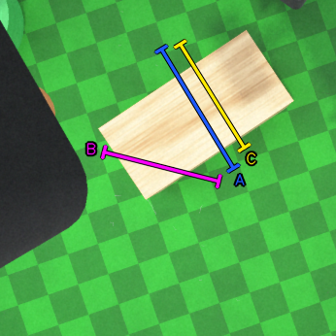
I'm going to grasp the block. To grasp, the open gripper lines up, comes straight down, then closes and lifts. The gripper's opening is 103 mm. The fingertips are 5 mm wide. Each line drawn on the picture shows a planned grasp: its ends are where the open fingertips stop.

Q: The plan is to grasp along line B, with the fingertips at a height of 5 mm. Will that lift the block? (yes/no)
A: no
